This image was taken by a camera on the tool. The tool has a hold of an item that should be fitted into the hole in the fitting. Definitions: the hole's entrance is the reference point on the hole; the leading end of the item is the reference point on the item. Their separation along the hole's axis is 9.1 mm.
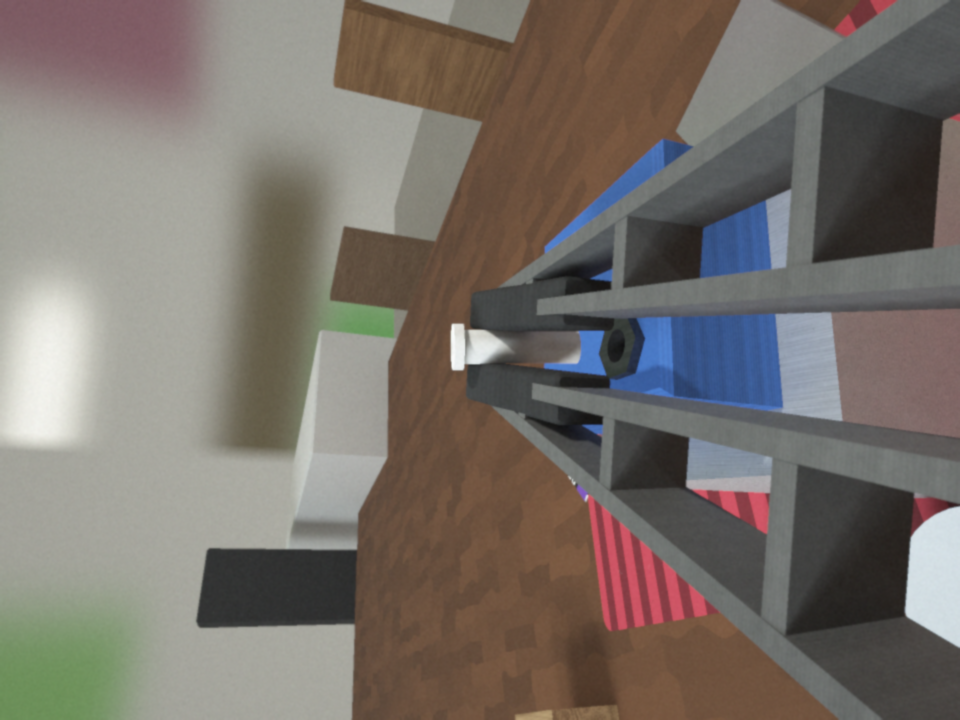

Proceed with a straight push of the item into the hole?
Not yet. Tilt the item's rear end 7° toward the top of the picture and 11° to the near side, pivoting on its tip. Shift the item 1.2 mm toward the top of the picture. Then slide it straight in.
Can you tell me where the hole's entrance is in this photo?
(616, 345)
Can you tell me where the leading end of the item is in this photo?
(576, 346)
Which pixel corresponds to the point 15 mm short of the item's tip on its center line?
(503, 346)
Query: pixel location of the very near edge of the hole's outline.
(624, 346)
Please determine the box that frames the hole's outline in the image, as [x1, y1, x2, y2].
[607, 329, 625, 362]
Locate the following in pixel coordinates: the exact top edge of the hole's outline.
(618, 329)
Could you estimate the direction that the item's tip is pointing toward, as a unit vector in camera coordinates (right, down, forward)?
[0.99, 0.00, 0.11]
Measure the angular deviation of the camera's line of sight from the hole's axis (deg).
60°
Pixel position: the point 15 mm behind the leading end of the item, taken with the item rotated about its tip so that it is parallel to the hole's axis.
(507, 338)
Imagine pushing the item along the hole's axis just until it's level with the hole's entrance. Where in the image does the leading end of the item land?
(615, 351)
